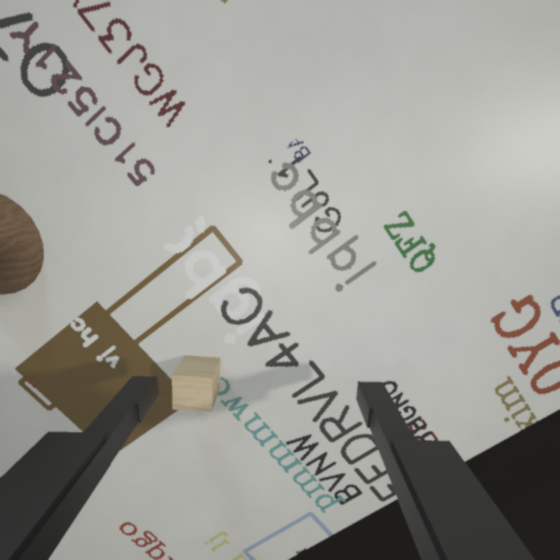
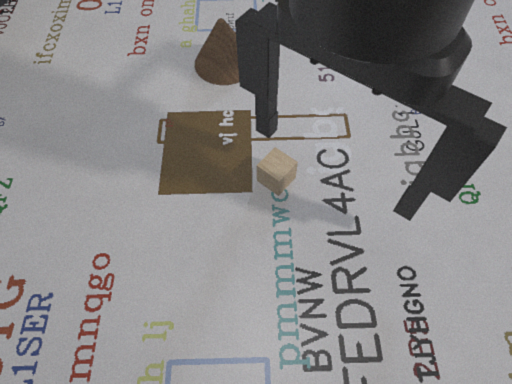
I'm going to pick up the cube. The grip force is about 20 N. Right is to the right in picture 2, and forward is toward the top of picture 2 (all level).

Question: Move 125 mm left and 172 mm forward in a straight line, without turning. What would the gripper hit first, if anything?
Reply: The wooden cone
